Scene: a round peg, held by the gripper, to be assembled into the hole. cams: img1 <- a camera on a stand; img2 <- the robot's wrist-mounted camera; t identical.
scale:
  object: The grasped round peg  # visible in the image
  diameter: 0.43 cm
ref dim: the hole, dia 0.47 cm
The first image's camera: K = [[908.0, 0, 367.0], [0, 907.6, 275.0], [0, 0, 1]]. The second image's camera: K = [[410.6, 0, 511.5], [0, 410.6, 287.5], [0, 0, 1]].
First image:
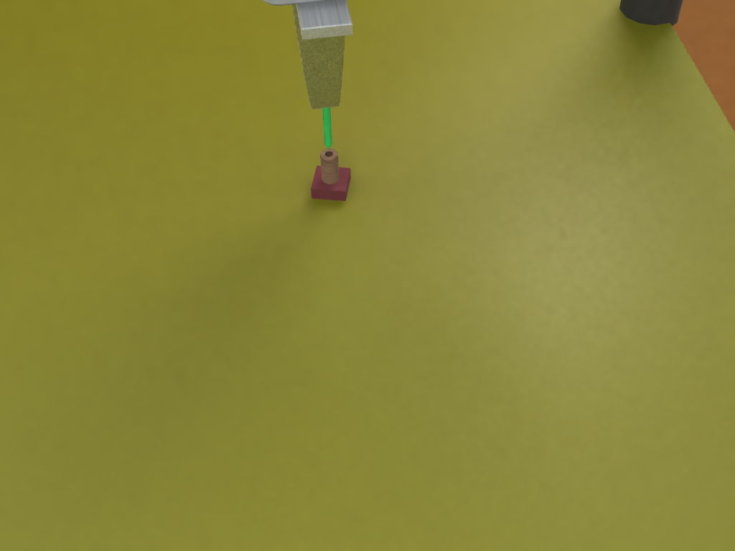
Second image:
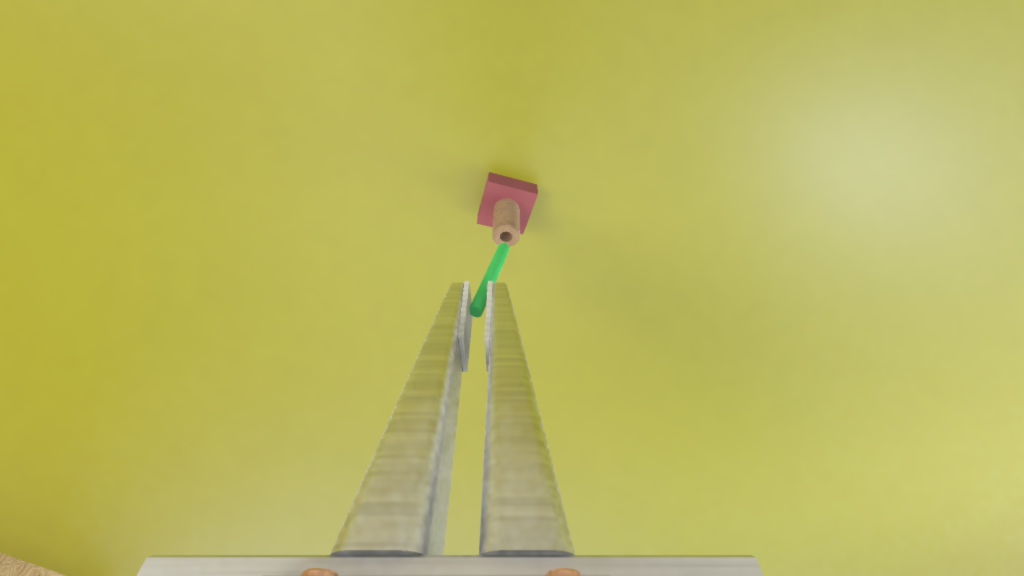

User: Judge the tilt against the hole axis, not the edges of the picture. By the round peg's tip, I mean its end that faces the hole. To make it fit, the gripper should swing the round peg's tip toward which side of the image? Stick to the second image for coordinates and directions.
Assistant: Left

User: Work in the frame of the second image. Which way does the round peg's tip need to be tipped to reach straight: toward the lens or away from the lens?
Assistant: Toward the lens, by 1.8°.
